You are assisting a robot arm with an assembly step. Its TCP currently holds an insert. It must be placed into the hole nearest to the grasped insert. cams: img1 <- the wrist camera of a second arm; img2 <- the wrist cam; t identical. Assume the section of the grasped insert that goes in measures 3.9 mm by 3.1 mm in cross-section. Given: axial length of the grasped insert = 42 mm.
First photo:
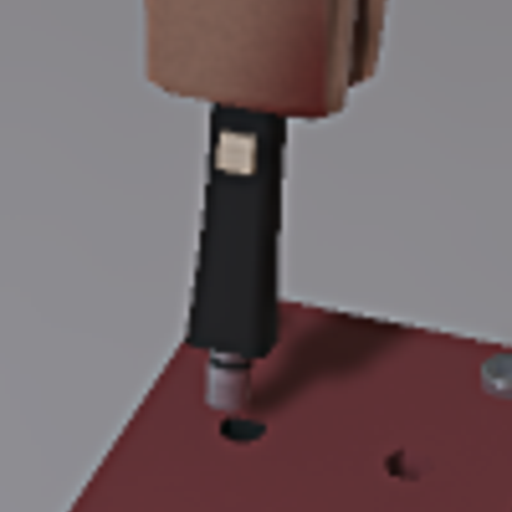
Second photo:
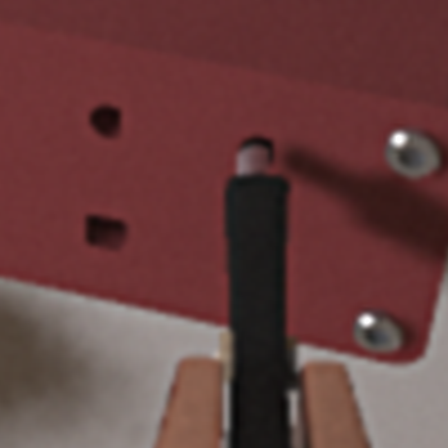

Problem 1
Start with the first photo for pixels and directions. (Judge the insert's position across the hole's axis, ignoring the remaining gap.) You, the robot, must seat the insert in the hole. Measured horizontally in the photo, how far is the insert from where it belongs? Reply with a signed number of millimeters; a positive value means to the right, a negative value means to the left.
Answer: -1.3 mm
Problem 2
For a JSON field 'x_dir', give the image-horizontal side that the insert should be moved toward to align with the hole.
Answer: right
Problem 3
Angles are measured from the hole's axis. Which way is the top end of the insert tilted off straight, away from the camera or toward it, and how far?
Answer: Away from the camera, 11 degrees
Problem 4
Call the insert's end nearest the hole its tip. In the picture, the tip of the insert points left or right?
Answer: left
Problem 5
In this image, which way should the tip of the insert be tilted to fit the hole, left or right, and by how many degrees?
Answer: Right, 5 degrees
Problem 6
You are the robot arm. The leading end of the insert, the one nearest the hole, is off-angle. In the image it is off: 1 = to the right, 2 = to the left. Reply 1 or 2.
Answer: 2
